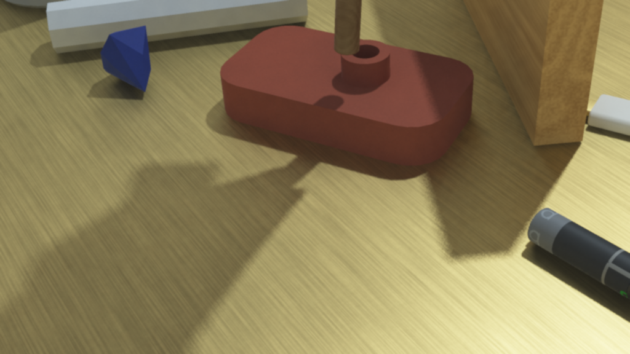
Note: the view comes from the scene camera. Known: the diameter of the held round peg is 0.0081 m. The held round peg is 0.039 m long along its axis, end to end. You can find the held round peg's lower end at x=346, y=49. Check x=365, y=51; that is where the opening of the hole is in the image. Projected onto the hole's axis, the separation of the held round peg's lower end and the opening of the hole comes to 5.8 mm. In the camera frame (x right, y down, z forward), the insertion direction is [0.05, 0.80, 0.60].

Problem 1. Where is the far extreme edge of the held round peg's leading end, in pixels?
x=346, y=44
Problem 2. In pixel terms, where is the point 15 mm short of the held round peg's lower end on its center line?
x=348, y=6
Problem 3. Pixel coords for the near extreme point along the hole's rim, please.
x=365, y=58
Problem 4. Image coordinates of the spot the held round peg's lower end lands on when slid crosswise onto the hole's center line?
x=364, y=35
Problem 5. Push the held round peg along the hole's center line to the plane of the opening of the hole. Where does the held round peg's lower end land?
x=347, y=65
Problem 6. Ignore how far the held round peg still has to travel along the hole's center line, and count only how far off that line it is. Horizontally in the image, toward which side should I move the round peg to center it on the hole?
The right.
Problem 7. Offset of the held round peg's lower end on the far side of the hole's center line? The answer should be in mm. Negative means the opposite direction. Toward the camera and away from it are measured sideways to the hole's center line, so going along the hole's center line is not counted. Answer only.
-9
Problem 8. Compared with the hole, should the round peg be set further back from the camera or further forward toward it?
Further back
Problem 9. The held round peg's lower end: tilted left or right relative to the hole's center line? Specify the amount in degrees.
left, 4°
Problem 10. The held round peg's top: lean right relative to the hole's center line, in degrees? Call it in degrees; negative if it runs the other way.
4
